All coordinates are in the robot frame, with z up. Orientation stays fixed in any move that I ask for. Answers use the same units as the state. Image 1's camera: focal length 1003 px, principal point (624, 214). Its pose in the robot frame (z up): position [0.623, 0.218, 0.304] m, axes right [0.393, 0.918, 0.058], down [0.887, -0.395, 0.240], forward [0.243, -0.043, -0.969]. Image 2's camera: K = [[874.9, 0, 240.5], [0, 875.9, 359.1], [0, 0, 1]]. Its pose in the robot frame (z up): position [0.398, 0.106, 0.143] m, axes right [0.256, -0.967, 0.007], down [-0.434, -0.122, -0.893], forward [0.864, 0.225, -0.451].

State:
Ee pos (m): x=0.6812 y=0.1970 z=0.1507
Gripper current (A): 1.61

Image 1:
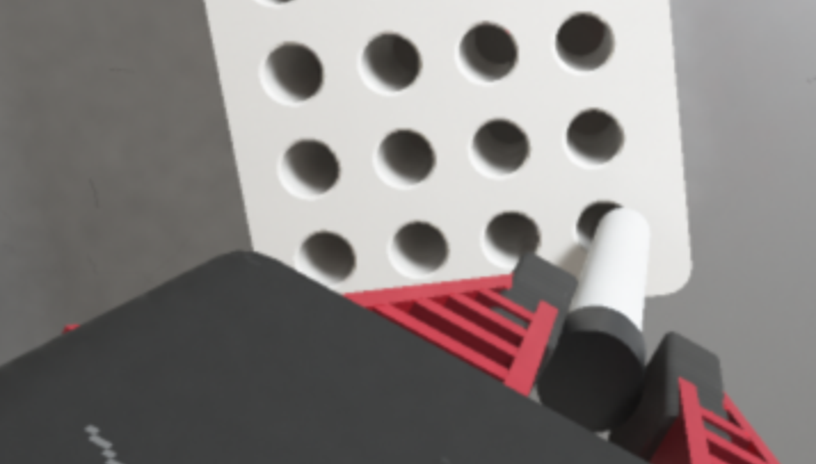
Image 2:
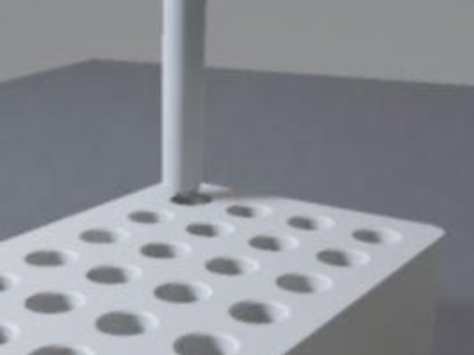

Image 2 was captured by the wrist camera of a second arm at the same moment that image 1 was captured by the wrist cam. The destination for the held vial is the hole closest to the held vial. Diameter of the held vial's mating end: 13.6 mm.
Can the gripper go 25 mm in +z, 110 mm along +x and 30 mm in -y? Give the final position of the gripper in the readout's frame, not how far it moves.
x=0.7912 y=0.1670 z=0.1757
